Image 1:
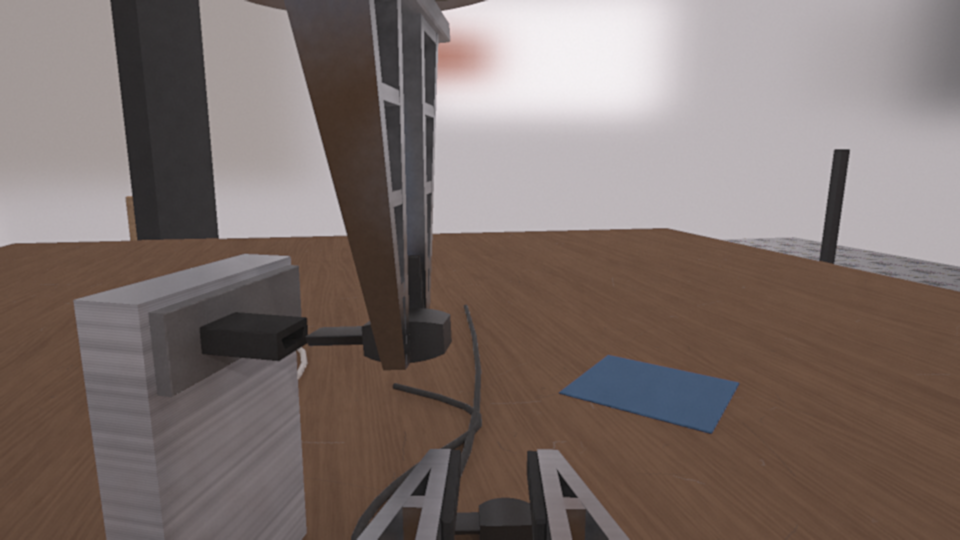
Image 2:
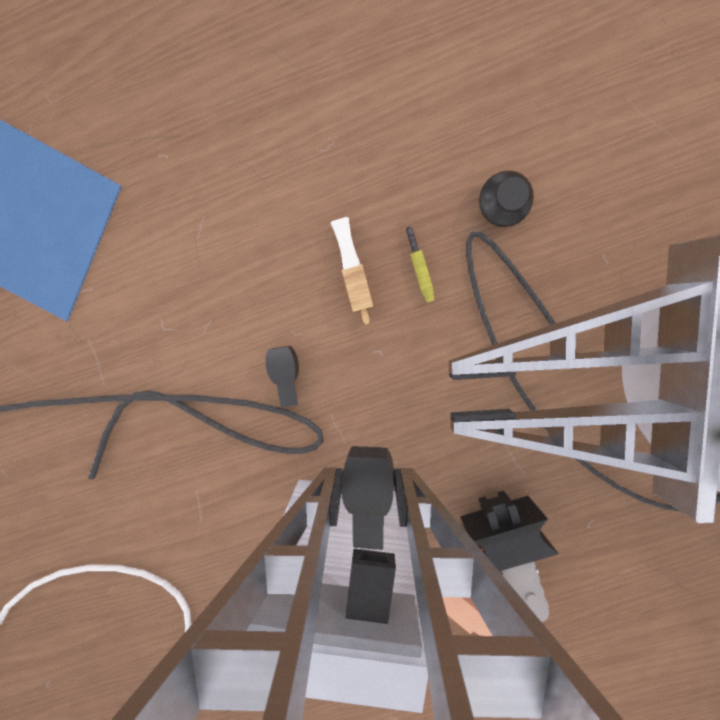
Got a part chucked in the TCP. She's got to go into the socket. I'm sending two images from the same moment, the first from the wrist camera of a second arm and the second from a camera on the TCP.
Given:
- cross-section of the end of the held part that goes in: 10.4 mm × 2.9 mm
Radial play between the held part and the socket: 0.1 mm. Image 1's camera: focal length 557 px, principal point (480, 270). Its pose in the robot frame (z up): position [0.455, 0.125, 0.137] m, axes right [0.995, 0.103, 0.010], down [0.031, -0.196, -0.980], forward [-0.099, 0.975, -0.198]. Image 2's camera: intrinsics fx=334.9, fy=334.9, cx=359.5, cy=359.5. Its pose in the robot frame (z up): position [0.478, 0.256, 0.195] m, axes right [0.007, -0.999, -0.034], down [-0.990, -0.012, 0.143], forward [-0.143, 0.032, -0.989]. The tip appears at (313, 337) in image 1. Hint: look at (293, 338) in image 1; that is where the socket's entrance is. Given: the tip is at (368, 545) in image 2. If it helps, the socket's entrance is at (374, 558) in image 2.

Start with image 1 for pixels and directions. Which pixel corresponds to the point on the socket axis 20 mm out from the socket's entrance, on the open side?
(367, 344)
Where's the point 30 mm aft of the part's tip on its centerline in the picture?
(429, 333)
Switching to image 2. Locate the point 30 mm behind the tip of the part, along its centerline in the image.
(368, 465)
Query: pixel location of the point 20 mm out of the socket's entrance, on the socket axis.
(381, 504)
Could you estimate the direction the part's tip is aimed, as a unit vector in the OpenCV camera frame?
[0.00, 0.98, 0.21]
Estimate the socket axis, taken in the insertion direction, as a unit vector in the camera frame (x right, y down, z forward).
[-0.11, 0.98, 0.15]
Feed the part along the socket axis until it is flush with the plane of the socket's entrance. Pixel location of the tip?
(366, 557)
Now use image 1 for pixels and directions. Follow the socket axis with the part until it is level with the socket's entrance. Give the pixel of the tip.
(298, 335)
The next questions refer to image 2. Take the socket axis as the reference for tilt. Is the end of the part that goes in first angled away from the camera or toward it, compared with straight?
away
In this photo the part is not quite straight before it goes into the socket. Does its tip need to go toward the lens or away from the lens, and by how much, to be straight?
Toward the lens, 5°
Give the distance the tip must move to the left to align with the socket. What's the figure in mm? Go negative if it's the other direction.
-2.5
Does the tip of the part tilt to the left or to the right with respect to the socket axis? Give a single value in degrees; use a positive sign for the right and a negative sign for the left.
6
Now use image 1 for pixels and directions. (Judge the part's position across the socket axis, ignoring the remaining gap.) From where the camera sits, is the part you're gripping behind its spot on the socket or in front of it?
Behind
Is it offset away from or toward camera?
Away
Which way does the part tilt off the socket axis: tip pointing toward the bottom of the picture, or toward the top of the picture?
Down
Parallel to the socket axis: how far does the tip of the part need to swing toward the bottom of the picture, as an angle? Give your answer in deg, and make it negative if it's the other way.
-6
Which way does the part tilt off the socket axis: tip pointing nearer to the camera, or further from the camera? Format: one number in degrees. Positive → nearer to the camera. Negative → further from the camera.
5
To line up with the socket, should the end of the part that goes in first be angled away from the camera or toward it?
away
